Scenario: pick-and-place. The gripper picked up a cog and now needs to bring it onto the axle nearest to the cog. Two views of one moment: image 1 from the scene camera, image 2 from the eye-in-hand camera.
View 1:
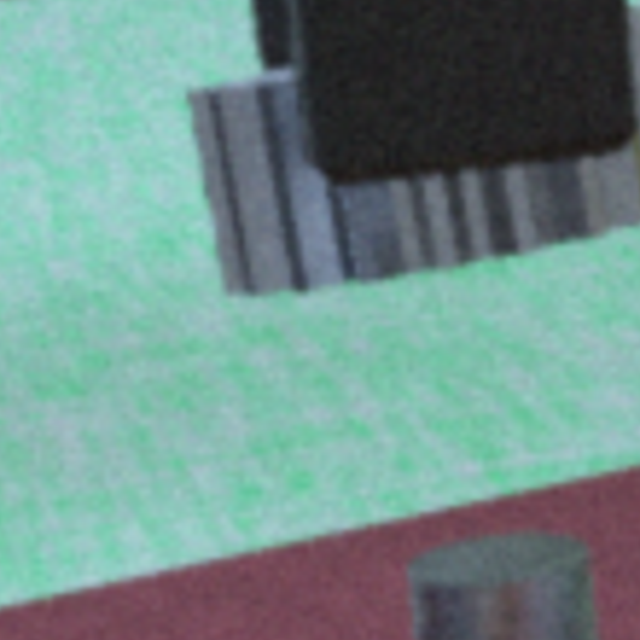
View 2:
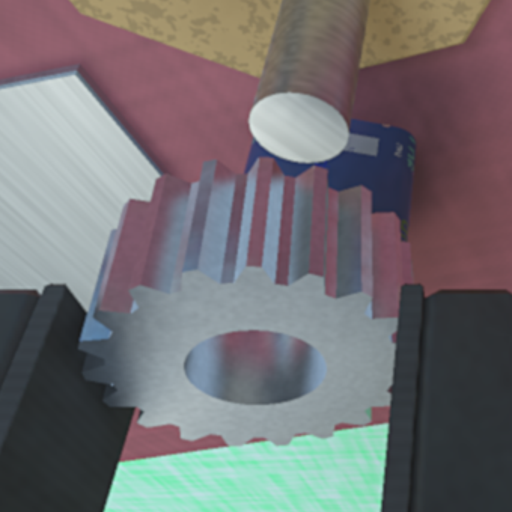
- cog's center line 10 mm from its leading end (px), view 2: [259, 339]
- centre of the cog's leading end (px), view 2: [267, 263]
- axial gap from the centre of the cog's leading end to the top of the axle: 21.7 mm

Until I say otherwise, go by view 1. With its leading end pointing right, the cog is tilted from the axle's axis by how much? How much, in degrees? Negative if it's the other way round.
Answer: 5

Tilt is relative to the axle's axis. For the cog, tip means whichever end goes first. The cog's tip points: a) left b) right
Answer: b

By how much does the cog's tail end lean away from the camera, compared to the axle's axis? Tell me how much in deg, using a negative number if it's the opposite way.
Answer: 6

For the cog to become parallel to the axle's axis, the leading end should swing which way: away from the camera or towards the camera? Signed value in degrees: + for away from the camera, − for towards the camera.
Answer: 6
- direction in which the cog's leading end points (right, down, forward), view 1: [0.18, 0.98, 0.04]
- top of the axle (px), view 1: [498, 558]
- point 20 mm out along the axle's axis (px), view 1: [469, 271]
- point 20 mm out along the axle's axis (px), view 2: [271, 255]
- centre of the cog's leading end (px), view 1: [455, 248]
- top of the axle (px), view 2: [299, 129]
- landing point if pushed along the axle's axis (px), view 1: [486, 560]
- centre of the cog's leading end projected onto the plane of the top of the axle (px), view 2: [297, 124]

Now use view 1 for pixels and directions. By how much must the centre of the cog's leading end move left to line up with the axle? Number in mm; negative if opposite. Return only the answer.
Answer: -0.8

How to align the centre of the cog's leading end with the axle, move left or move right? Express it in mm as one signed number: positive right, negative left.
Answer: 0.8

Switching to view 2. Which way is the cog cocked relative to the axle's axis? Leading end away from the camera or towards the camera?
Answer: away

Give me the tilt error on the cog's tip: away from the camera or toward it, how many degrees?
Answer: Away from the camera, 6°
